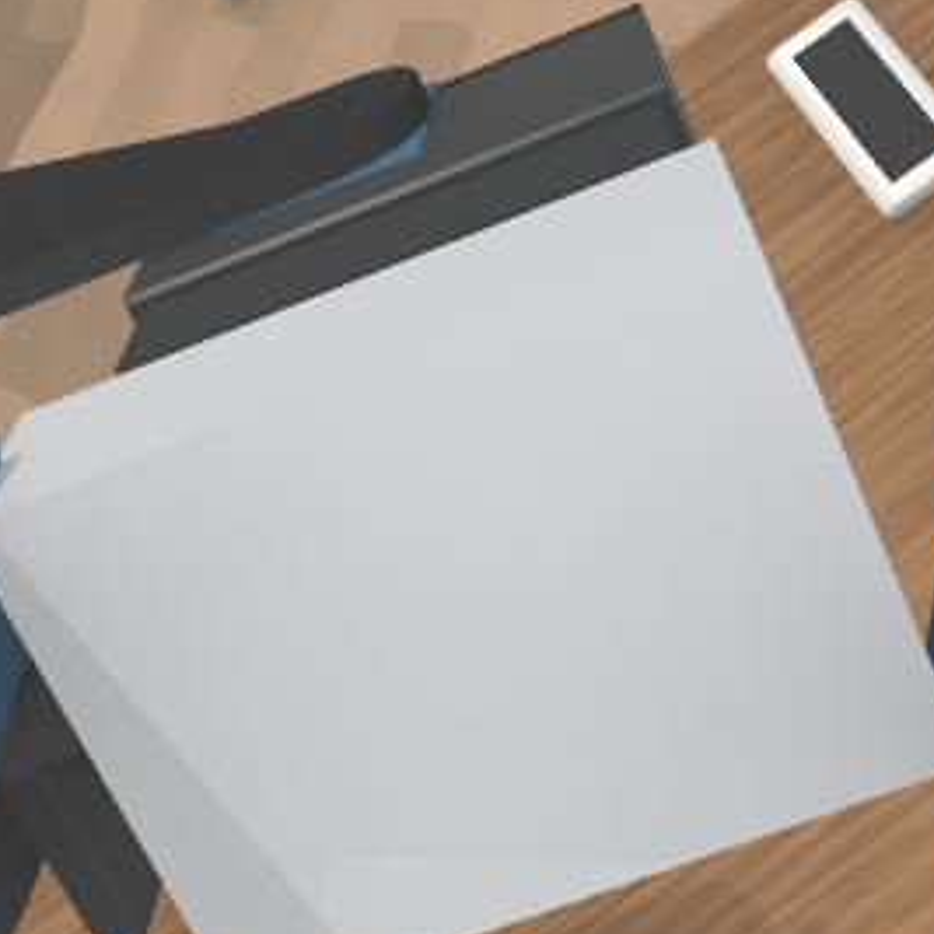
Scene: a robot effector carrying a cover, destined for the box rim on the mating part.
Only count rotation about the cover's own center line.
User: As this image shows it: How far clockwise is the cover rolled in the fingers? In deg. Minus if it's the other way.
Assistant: -24
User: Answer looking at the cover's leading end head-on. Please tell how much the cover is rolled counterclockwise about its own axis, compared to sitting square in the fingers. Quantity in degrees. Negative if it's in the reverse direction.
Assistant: -24
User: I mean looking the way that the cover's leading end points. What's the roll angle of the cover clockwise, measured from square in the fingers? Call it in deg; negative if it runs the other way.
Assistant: -24
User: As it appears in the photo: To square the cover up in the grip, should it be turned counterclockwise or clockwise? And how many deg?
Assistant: Clockwise, 24°
